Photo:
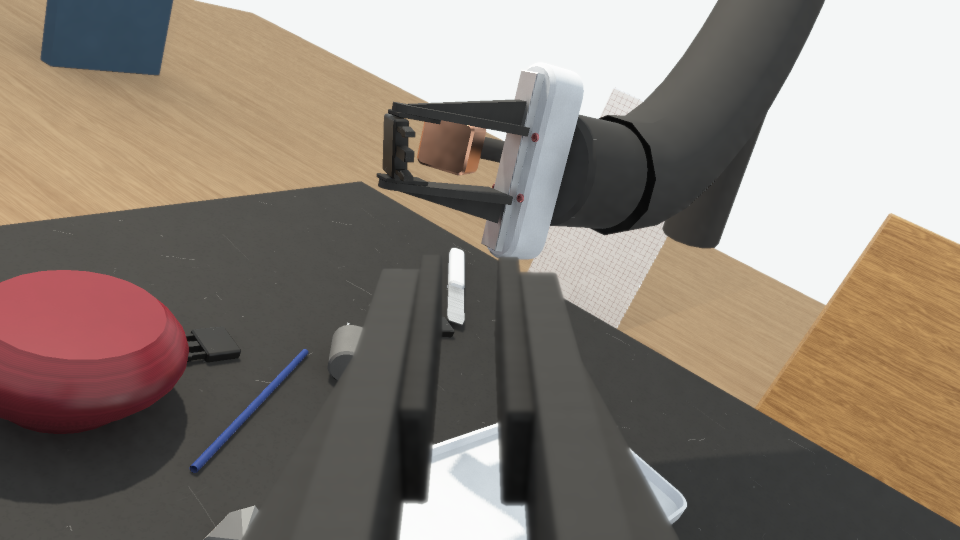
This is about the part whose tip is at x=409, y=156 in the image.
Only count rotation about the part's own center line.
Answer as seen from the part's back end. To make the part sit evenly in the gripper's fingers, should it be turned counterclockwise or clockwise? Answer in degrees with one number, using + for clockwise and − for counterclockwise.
-9

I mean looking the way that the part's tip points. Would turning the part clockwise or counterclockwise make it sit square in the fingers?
Counterclockwise

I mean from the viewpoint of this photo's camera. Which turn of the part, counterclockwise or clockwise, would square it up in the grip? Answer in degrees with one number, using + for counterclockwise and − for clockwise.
-9

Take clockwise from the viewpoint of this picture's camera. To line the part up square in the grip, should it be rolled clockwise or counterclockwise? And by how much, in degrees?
9° clockwise

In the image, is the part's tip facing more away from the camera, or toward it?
Toward
